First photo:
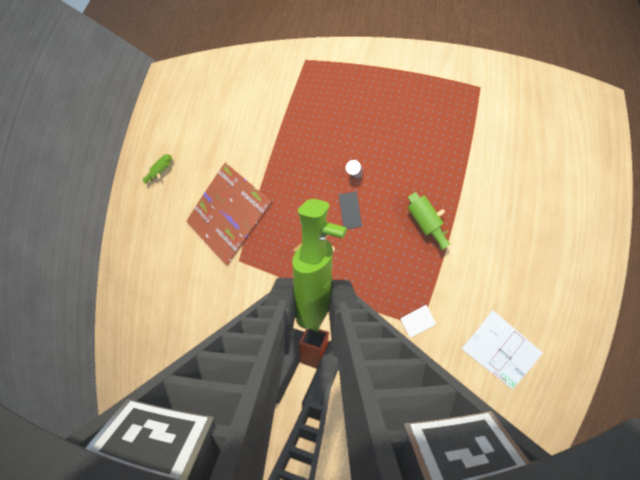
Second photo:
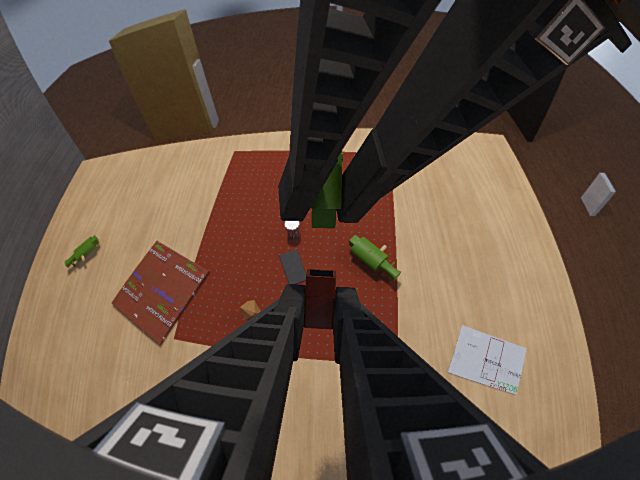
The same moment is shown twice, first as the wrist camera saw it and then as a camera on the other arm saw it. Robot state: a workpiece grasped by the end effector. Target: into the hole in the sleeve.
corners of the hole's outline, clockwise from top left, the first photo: [309, 327], [326, 333], [320, 348], [302, 341]
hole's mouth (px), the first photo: [314, 337]

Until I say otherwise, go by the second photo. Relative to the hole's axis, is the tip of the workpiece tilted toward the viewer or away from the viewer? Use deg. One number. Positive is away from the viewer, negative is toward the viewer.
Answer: -2
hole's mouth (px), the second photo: [321, 273]
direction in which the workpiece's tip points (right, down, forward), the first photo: [-0.02, 0.80, 0.61]
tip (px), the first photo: [312, 321]
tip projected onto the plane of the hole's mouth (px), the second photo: [321, 275]
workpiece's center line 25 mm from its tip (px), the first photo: [312, 287]
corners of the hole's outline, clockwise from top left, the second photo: [310, 269], [332, 270], [333, 276], [309, 275]

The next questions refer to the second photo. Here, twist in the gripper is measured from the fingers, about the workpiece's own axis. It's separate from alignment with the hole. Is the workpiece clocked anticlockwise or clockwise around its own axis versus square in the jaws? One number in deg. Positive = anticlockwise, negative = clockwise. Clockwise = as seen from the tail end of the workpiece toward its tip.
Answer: -23
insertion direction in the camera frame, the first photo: [-0.03, 0.77, 0.64]
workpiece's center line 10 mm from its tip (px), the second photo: [324, 204]
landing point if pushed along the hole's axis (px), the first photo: [312, 343]
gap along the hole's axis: 22 mm

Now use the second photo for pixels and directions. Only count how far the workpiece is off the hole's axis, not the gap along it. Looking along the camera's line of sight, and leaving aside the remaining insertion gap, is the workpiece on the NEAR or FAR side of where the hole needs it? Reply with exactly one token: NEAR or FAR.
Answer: NEAR
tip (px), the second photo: [323, 227]
